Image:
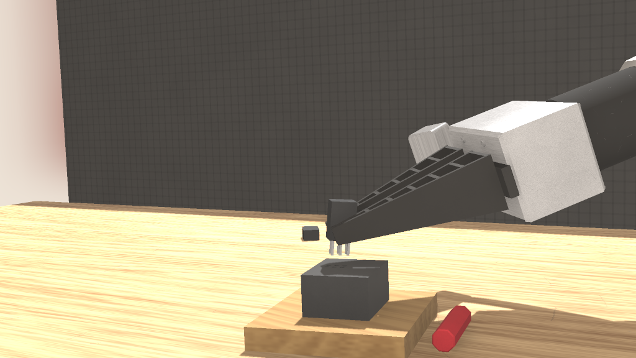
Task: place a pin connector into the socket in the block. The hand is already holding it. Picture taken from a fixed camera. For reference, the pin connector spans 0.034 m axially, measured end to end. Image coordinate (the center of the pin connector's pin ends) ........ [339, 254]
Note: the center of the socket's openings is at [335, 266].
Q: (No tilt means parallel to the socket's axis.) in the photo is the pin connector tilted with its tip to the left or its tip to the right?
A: left
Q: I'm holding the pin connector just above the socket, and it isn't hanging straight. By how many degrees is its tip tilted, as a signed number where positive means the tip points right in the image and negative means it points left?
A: -6°
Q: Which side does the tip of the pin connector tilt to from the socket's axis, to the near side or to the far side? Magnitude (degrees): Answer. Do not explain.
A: Far side, 1°
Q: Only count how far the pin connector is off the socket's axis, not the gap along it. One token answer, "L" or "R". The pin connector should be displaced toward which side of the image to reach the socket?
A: L
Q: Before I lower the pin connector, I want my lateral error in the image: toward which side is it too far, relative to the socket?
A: The right.
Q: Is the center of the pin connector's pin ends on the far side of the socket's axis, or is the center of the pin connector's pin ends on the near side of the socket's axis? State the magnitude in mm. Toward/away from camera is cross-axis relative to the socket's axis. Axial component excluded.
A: Can't tell exactly from this view: probably between 4.0 mm to the far side and 17.0 mm to the far side. I'd look again from closer, or from another side.
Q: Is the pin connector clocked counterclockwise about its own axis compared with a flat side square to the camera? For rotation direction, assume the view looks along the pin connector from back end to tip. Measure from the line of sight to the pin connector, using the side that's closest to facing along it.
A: Yes
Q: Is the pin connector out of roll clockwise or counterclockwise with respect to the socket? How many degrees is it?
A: Counterclockwise, 29°
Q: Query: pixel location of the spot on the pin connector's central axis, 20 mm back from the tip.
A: [341, 223]
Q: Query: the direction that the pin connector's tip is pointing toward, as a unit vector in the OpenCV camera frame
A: [-0.06, 0.99, 0.11]
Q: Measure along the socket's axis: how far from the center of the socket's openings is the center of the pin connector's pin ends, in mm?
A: 5.7 mm
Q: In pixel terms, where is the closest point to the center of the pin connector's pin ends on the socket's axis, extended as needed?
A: [335, 257]
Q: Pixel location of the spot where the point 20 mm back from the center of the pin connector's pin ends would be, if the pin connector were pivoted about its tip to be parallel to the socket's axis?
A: [338, 223]
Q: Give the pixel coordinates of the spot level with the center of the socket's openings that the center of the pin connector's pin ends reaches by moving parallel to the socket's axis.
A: [339, 263]
